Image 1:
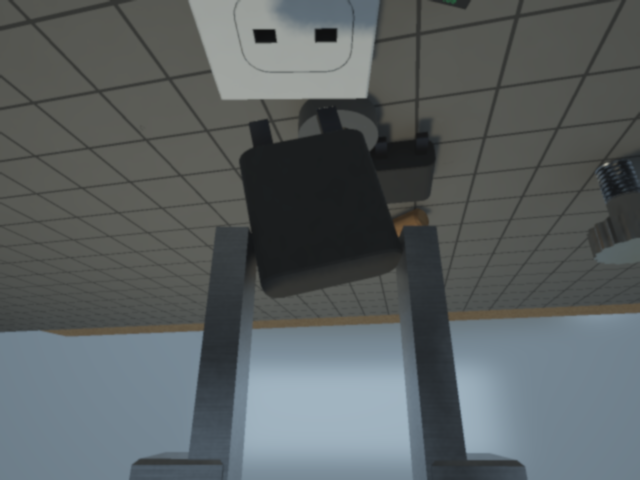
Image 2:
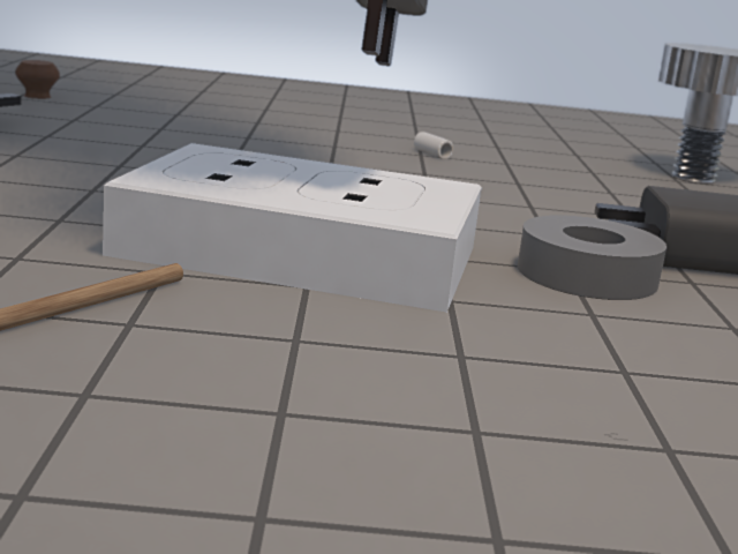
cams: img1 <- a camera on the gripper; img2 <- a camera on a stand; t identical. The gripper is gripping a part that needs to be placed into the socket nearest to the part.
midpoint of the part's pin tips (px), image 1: [292, 117]
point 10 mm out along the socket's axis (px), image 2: [366, 155]
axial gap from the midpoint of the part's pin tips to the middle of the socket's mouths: 37 mm
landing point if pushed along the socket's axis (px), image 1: [295, 36]
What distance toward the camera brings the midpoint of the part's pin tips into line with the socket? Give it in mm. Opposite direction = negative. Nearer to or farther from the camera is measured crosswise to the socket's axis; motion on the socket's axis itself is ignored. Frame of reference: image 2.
0
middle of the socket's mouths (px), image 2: [363, 189]
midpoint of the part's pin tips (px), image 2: [376, 59]
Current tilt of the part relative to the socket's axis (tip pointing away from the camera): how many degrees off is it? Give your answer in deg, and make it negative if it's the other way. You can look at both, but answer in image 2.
-13
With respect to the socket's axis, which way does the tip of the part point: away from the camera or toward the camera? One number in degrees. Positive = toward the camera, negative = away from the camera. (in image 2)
13
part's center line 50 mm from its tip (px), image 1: [328, 257]
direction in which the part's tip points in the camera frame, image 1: [-0.22, -0.89, 0.39]
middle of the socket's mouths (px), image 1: [295, 35]
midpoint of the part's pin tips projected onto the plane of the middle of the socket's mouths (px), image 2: [363, 189]
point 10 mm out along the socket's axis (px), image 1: [294, 55]
